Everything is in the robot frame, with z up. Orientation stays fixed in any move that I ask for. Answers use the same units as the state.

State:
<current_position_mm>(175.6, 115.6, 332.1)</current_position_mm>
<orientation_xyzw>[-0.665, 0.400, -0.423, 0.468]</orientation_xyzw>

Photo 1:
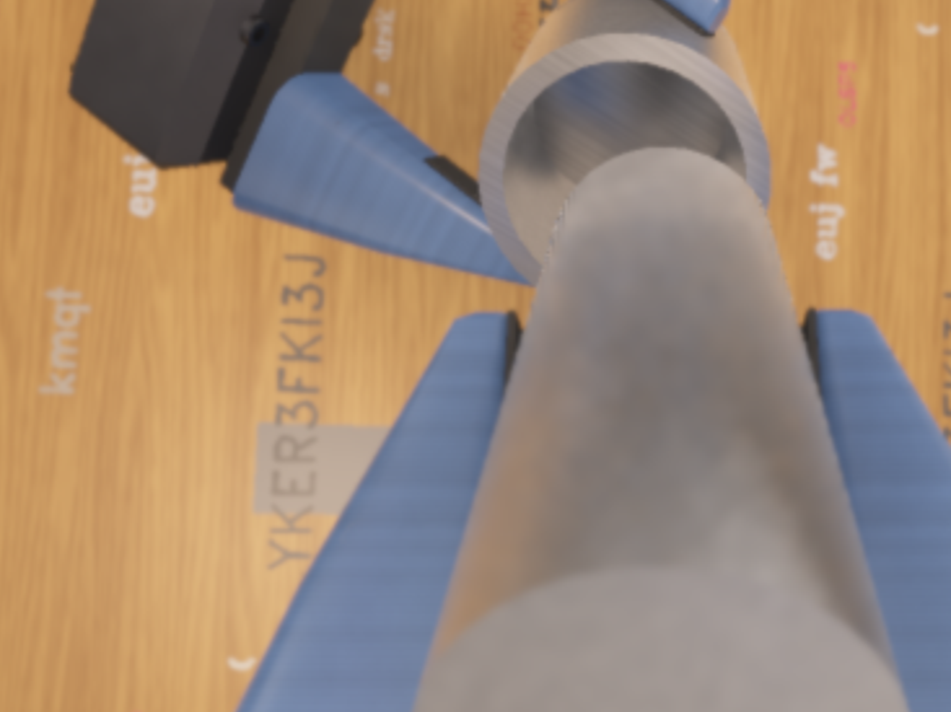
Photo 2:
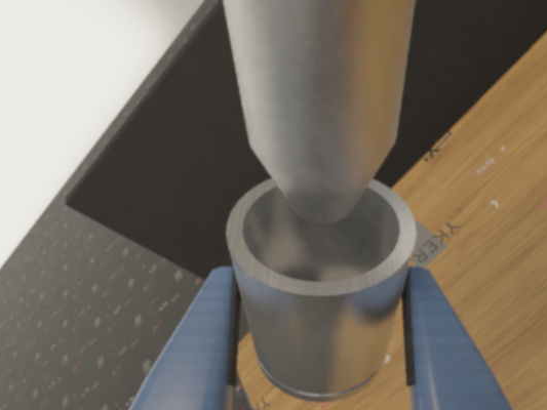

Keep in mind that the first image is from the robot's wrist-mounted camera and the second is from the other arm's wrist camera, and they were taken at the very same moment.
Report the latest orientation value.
[-0.665, 0.400, -0.423, 0.468]
